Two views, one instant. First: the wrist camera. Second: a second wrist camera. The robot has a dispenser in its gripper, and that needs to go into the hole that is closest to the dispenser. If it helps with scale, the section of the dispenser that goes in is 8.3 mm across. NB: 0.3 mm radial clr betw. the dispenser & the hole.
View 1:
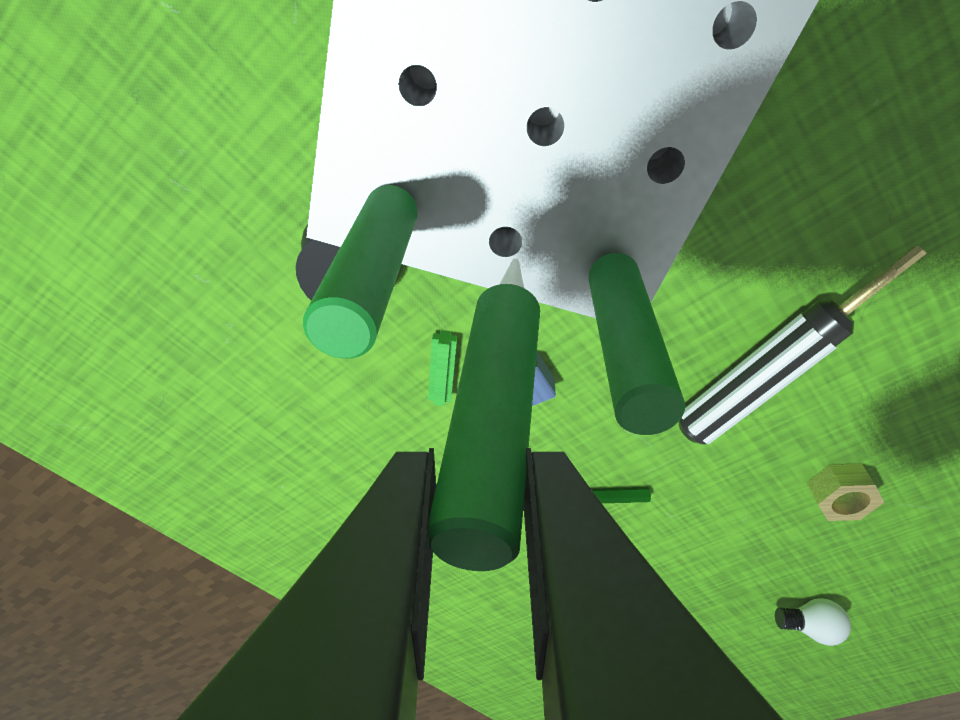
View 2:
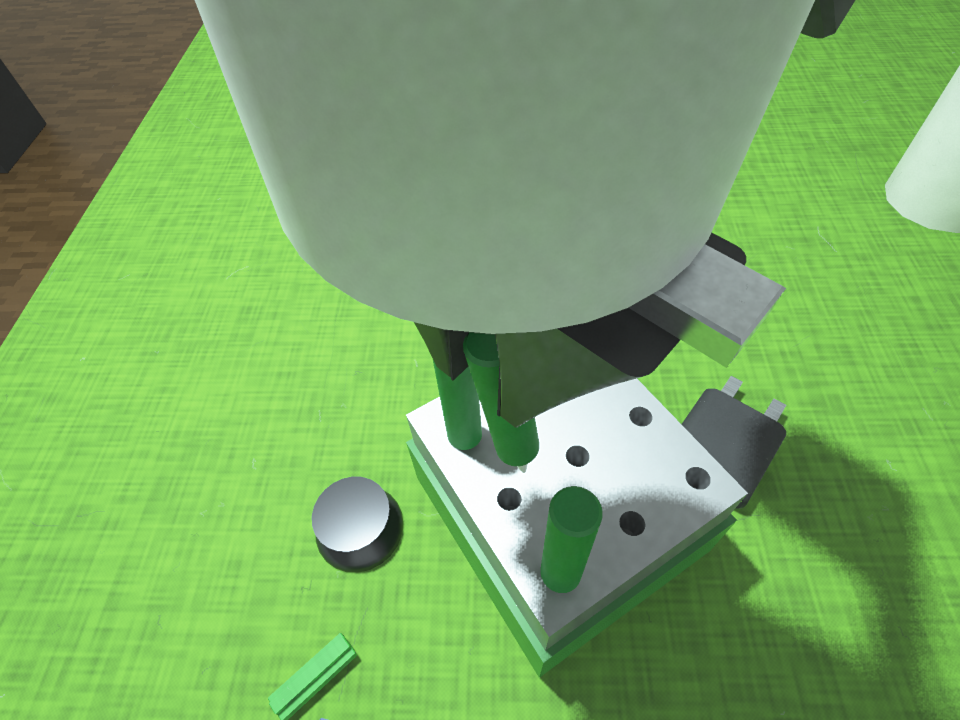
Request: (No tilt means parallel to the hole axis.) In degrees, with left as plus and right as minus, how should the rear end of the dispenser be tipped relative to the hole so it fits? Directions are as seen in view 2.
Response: -7°
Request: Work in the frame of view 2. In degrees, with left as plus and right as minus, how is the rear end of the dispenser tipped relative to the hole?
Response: +7°
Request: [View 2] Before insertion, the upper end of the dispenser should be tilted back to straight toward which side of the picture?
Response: Right
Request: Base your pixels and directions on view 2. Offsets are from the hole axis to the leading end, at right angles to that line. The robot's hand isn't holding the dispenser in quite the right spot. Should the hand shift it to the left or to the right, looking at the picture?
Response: It should shift it to the left.
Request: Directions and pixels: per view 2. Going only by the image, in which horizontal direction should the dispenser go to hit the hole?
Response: Leftward
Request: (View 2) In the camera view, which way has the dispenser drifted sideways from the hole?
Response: To the right
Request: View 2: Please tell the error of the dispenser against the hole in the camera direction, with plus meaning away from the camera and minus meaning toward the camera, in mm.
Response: +2.0 mm
